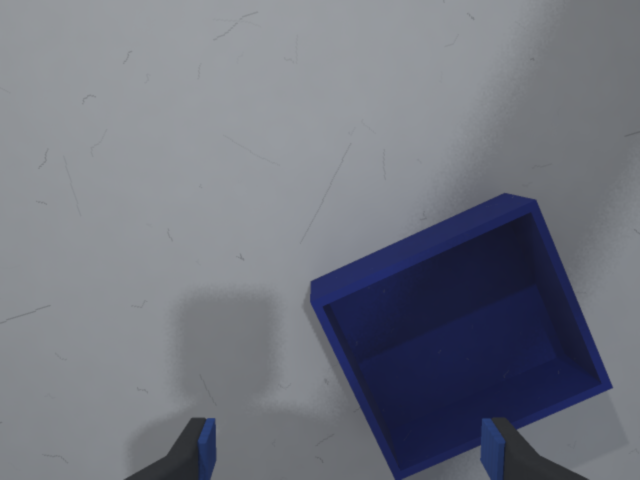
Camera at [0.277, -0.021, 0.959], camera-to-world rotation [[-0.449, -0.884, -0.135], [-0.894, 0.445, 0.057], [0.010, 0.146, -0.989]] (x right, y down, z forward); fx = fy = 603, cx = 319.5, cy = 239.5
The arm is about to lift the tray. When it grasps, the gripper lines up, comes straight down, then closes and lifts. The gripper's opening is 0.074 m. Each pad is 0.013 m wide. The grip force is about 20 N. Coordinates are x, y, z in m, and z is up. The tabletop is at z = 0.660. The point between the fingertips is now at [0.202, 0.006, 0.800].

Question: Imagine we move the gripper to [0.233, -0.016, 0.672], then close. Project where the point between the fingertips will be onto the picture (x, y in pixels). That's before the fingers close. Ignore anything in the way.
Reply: [345, 239]

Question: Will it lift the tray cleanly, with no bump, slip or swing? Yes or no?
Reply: No
